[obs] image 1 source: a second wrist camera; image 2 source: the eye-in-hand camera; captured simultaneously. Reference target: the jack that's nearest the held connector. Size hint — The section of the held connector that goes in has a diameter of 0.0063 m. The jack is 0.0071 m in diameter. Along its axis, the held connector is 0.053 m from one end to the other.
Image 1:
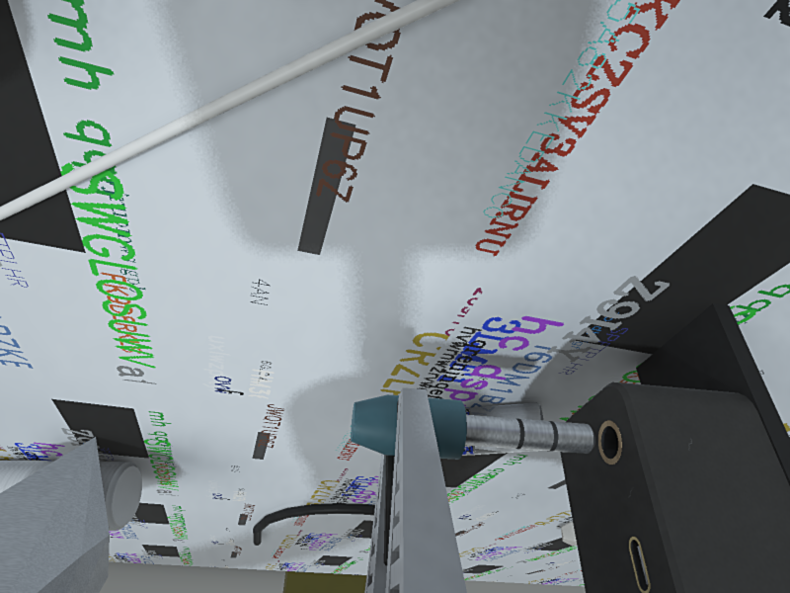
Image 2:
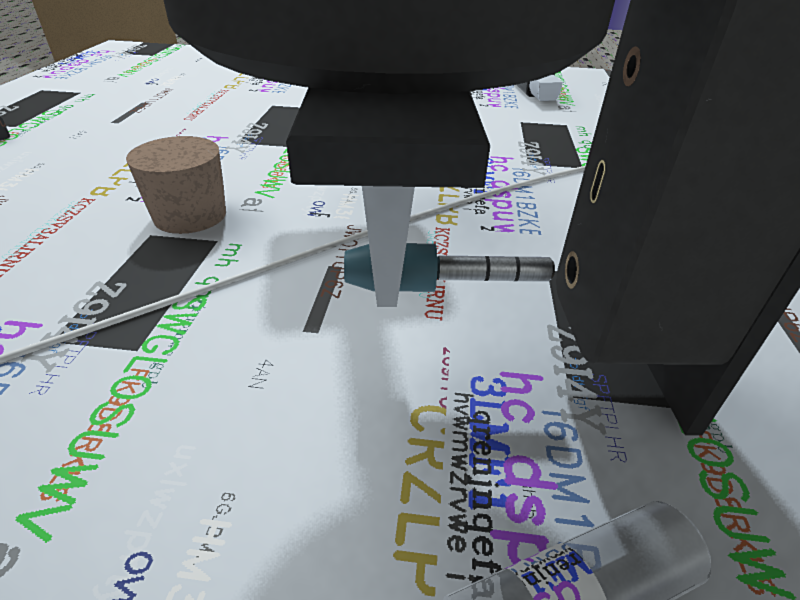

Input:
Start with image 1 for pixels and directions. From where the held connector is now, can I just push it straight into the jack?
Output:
Yes. It's lined up and straight, so push it straight in.
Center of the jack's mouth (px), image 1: (609, 442)
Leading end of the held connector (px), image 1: (590, 438)
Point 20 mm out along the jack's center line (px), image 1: (524, 436)
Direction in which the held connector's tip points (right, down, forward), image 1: [0.99, 0.10, 0.12]
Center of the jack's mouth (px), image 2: (571, 269)
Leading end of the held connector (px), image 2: (552, 269)
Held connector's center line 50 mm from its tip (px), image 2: (356, 266)
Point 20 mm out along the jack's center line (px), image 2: (493, 268)
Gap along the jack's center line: 4.8 mm
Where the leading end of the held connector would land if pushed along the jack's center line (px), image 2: (571, 269)
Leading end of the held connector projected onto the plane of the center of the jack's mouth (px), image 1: (610, 440)
